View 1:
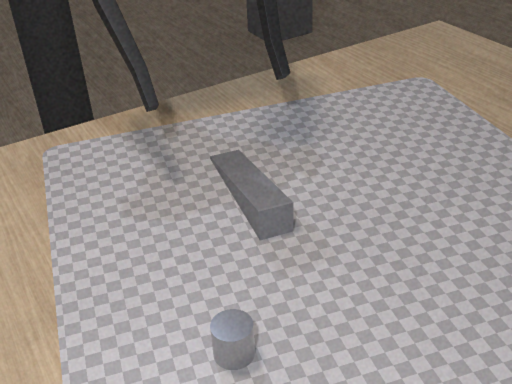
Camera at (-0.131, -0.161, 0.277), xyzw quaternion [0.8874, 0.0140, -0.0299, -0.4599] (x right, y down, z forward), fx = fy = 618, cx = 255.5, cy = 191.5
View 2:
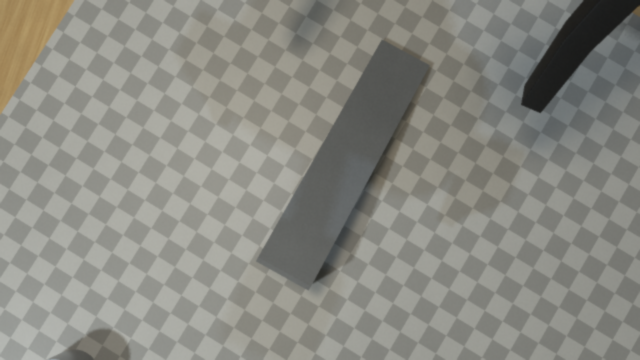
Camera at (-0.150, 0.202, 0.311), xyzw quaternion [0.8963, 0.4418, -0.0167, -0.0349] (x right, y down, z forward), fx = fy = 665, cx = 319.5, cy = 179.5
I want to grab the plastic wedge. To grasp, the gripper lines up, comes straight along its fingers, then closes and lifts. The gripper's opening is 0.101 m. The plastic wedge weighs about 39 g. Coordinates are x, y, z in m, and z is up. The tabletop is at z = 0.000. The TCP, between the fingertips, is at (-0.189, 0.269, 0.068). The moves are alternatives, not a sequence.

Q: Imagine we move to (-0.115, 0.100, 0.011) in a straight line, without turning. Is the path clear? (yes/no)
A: no

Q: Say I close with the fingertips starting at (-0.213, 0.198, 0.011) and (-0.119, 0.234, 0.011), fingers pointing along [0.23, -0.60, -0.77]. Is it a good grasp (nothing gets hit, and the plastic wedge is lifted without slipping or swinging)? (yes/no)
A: yes

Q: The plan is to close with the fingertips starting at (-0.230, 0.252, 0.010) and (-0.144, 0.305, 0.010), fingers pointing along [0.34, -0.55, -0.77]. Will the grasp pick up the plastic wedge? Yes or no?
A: No
